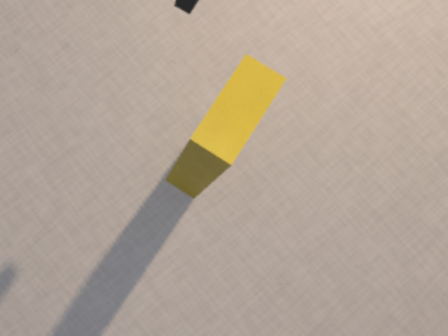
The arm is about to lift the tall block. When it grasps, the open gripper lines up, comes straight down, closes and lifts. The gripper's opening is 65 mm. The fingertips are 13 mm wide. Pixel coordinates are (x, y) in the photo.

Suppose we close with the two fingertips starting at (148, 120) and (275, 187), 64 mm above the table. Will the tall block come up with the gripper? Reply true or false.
true
